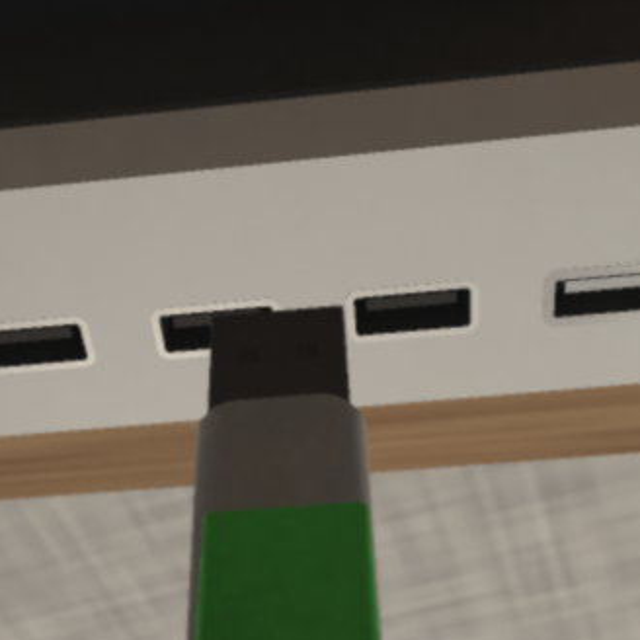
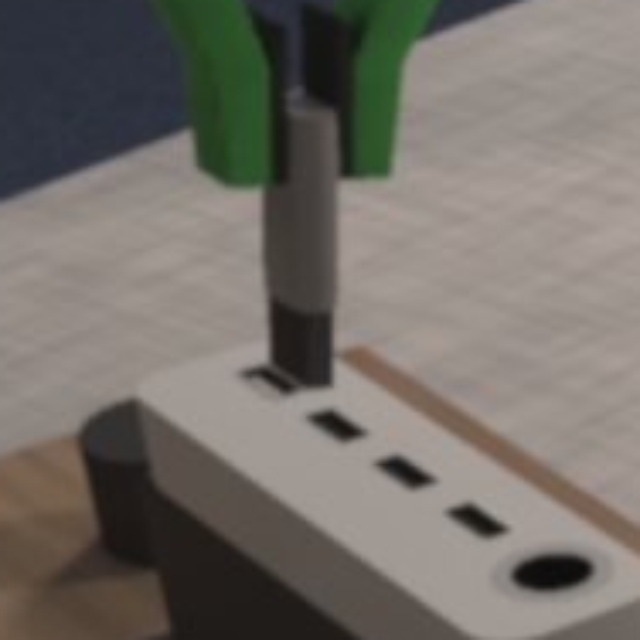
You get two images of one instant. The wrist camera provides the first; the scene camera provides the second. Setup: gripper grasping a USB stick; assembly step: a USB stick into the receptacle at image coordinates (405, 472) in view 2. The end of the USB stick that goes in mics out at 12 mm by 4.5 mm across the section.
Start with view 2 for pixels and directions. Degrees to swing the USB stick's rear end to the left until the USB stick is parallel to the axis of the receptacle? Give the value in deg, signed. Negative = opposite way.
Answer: 10

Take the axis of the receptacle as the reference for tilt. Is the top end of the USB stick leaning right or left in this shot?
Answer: Right.
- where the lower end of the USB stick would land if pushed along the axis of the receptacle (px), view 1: (280, 240)
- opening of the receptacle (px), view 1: (218, 329)
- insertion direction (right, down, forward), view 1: [0.02, -0.62, 0.78]

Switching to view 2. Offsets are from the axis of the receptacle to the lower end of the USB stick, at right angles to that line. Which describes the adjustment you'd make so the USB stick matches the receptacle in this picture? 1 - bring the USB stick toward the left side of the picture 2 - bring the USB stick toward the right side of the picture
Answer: 2

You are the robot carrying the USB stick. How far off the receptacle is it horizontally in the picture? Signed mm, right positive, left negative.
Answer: -12.5 mm
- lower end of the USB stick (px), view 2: (301, 376)
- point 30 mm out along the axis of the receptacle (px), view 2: (373, 287)
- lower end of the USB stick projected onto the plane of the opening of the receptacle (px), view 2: (319, 474)
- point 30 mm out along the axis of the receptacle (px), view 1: (202, 517)
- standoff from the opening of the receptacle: 0.0161 m
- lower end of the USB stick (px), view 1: (279, 326)
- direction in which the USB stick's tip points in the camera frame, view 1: [0.00, -0.76, 0.65]

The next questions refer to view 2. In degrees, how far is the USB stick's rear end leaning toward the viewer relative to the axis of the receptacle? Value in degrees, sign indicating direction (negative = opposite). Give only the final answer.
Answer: -4
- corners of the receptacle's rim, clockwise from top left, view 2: (370, 463), (399, 453), (440, 481), (411, 491)
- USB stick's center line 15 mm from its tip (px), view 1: (281, 452)
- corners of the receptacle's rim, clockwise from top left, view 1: (157, 315), (272, 305), (277, 343), (165, 353)

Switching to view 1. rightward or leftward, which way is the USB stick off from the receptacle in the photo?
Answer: rightward
